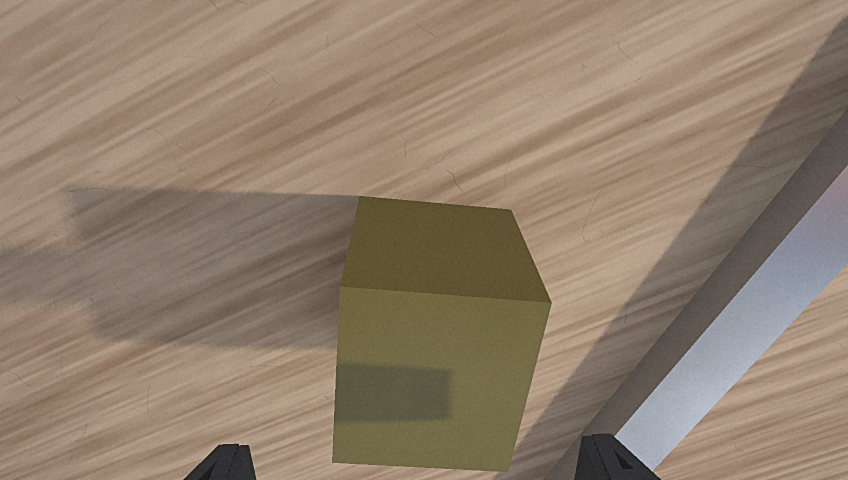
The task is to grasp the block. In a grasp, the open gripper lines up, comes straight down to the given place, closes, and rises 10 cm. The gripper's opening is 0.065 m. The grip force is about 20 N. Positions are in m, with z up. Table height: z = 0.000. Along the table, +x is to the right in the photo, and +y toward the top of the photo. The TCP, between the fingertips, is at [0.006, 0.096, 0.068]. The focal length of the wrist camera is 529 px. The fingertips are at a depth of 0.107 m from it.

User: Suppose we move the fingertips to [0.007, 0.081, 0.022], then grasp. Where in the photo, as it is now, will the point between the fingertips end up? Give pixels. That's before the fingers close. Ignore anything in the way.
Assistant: [417, 369]

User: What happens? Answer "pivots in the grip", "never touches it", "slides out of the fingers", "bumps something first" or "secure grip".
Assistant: secure grip
